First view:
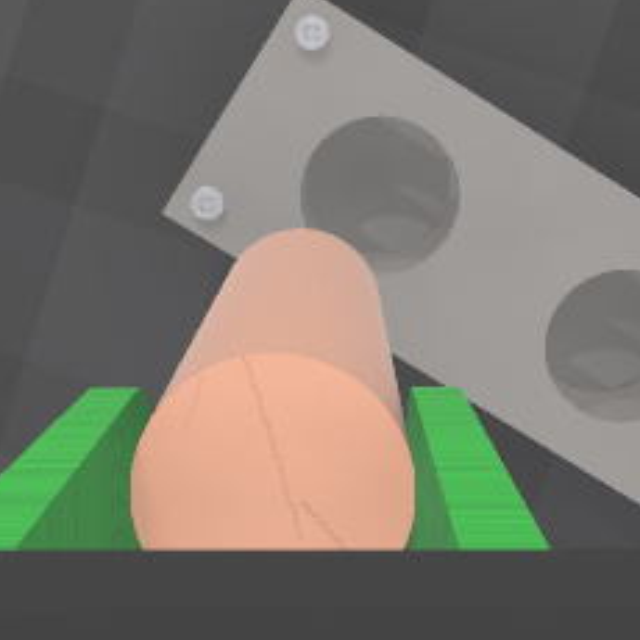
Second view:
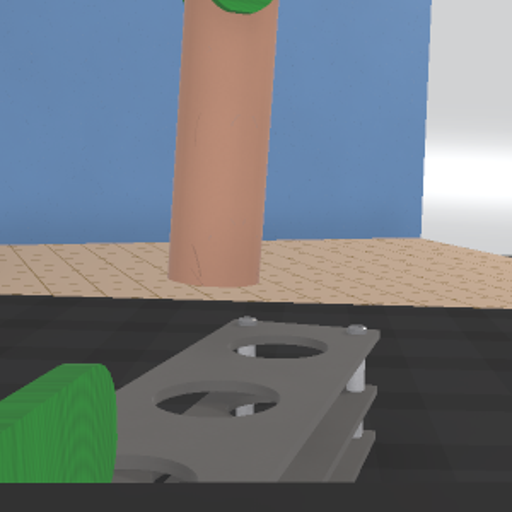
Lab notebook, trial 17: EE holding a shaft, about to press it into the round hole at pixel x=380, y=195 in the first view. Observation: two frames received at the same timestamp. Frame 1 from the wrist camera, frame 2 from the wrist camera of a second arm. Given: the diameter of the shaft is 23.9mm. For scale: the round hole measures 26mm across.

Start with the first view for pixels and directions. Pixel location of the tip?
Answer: (300, 306)
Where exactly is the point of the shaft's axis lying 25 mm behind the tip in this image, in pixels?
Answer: (295, 344)
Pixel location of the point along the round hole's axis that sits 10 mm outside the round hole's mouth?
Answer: (382, 205)
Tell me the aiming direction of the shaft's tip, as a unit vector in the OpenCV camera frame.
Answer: [0.00, -0.10, 1.00]
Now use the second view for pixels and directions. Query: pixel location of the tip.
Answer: (213, 279)
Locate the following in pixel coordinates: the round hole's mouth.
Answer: (278, 346)
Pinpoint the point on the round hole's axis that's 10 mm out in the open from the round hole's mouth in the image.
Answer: (280, 308)
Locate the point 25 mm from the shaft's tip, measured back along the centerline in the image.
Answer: (220, 184)
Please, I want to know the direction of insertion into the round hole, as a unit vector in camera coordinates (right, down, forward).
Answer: [-0.04, 1.00, 0.09]
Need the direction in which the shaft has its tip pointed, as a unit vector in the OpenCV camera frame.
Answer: [-0.08, 0.99, 0.08]
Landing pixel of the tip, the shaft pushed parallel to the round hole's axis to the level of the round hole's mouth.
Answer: (212, 338)
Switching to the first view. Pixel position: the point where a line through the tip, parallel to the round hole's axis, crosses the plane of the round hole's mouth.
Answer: (304, 284)
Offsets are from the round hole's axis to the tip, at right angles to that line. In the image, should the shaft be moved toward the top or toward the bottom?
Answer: Top
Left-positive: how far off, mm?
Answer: 12.3 mm
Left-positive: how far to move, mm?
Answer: -12.3 mm
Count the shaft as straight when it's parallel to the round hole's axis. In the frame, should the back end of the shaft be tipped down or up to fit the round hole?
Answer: down
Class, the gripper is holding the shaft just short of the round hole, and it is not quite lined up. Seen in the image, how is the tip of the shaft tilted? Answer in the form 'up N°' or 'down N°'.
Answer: down 2°
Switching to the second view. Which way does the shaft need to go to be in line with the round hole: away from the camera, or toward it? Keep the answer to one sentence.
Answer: It needs to go toward the camera.
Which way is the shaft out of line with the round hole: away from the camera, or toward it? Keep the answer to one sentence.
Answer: It is out of line away from the camera.
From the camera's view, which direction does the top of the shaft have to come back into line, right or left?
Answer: Left
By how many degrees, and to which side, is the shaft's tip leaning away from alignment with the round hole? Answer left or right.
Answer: 2 degrees, left
